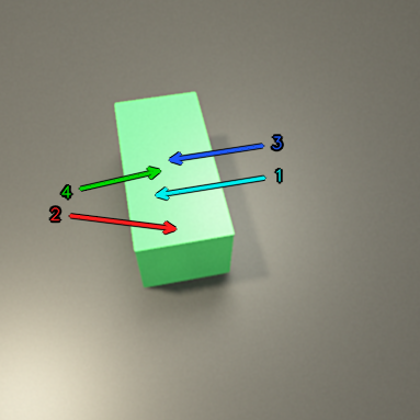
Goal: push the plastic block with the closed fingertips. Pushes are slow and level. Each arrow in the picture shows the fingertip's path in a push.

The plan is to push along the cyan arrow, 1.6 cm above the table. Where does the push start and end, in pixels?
From (263, 178) to (157, 195)

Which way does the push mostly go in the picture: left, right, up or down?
left

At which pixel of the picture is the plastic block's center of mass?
(170, 185)

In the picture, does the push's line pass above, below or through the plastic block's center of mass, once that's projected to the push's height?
Through it

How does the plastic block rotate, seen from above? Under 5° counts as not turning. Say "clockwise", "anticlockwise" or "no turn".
no turn
